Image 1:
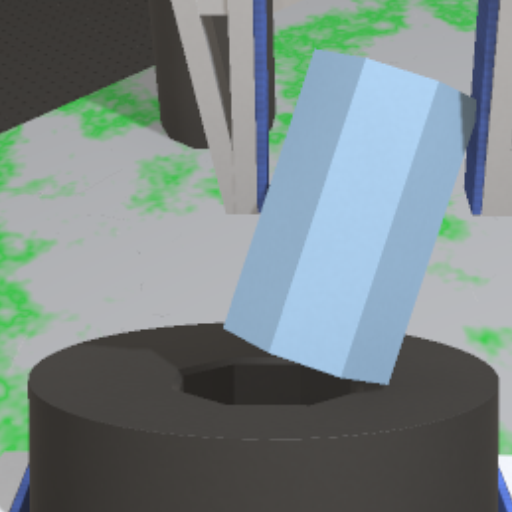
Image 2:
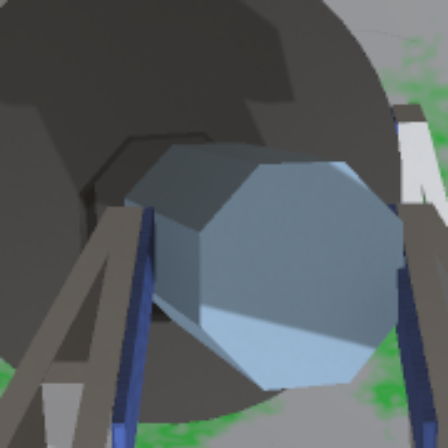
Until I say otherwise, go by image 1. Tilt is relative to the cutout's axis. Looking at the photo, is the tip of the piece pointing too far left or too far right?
It's pointing too far left.
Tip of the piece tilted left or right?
Left
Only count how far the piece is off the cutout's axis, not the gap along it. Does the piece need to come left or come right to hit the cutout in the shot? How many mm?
Left, 5 mm
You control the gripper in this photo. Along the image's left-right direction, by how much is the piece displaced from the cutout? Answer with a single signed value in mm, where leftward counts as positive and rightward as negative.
-5 mm
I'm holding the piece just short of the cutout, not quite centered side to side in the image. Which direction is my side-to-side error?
Rightward.
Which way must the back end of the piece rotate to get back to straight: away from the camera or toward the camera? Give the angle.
Toward the camera, 3.1°
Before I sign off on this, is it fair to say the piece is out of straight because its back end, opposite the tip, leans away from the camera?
Yes
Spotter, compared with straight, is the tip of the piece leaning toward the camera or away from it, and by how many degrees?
Toward the camera, 3.1°
